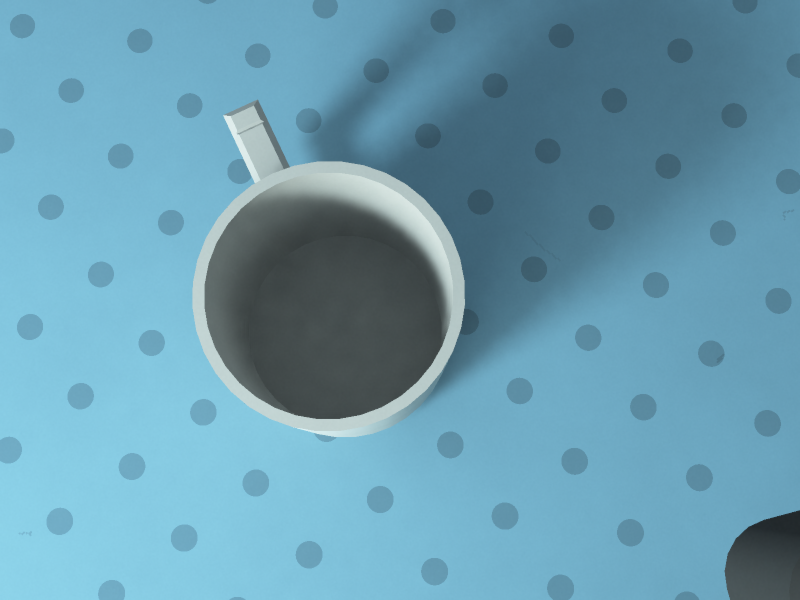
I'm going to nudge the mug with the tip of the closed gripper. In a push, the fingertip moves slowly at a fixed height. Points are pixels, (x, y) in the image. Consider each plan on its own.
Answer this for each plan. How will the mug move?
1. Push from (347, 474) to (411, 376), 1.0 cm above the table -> It slides, and turns counterclockwise by about 25° (seen from above).
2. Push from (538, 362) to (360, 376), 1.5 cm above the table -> It slides, and turns clockwise by about 25° (seen from above).
